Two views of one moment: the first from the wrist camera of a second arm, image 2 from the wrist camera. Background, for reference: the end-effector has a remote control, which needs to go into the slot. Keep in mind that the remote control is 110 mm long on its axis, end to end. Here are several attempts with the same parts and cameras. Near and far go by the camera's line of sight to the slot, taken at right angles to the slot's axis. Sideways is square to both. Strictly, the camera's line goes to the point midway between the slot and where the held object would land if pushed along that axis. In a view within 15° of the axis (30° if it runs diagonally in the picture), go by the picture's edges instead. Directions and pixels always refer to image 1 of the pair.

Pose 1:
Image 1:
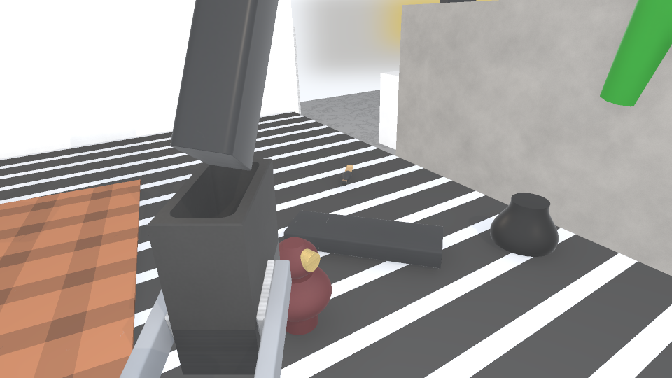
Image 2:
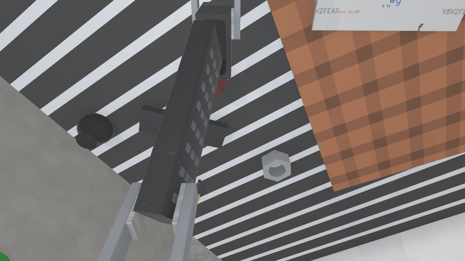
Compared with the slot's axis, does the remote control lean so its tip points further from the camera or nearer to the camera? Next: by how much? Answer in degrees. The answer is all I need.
nearer, 25°

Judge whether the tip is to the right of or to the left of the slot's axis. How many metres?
0.000 m

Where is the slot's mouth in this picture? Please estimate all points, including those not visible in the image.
[220, 185]

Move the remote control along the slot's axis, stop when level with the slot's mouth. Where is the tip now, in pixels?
[222, 195]

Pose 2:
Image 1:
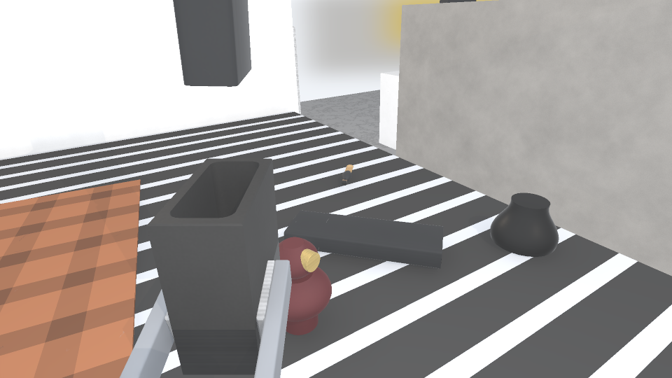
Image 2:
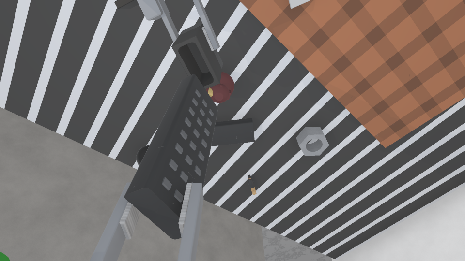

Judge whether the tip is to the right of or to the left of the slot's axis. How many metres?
right, 0.004 m

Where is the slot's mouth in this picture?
[220, 185]

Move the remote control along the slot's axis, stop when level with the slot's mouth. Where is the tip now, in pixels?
[233, 166]

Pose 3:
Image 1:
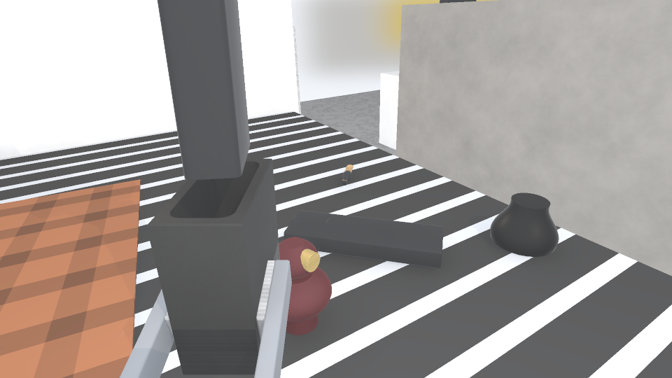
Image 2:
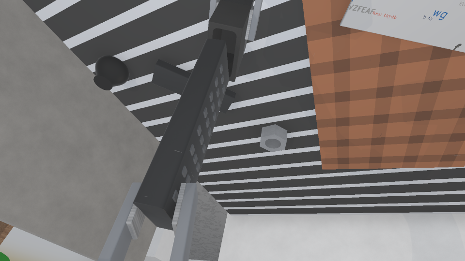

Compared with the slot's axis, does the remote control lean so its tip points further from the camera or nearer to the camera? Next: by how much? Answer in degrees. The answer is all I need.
nearer, 5°

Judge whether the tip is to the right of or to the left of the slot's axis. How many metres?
right, 0.001 m

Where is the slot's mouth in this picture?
[220, 185]

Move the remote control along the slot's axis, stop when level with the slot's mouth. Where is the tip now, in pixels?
[225, 184]

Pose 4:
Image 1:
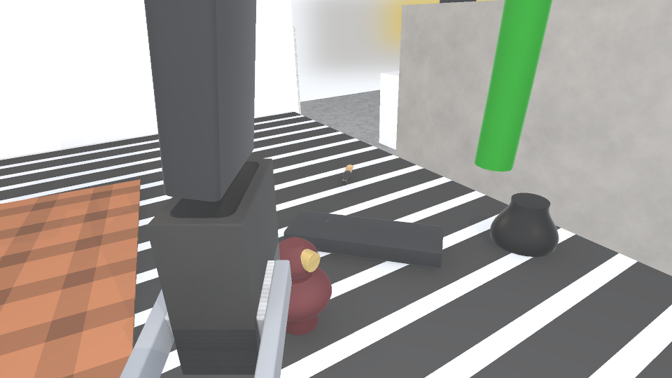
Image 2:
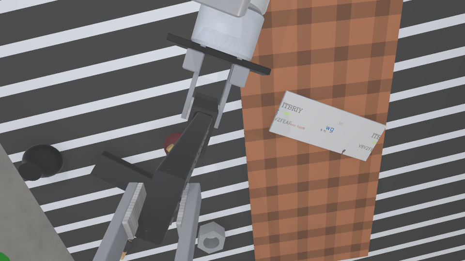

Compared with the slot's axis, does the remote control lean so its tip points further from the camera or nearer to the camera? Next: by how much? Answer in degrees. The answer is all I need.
further, 5°

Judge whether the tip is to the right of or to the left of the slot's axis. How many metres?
left, 0.001 m

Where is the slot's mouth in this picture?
[220, 185]

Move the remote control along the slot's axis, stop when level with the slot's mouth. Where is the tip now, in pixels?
[218, 188]

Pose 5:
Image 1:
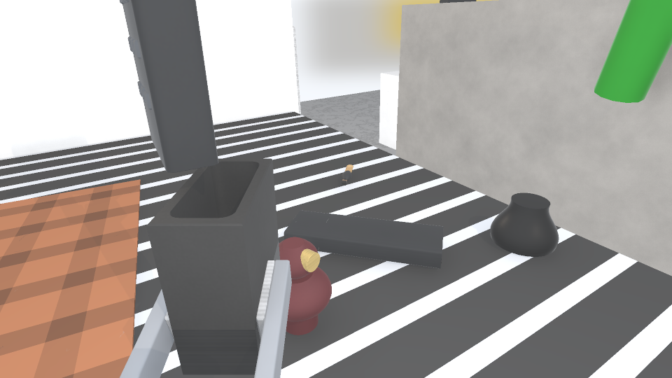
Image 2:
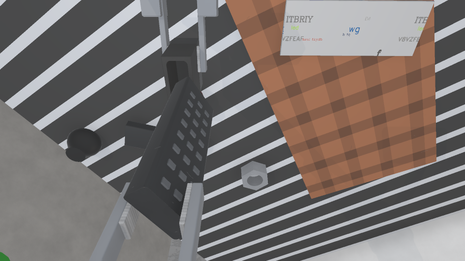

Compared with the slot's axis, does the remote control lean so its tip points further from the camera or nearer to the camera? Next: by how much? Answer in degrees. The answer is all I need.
0°

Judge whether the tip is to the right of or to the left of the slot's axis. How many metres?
left, 0.009 m

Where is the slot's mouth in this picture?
[220, 185]

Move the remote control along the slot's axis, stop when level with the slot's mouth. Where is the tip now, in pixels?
[186, 174]
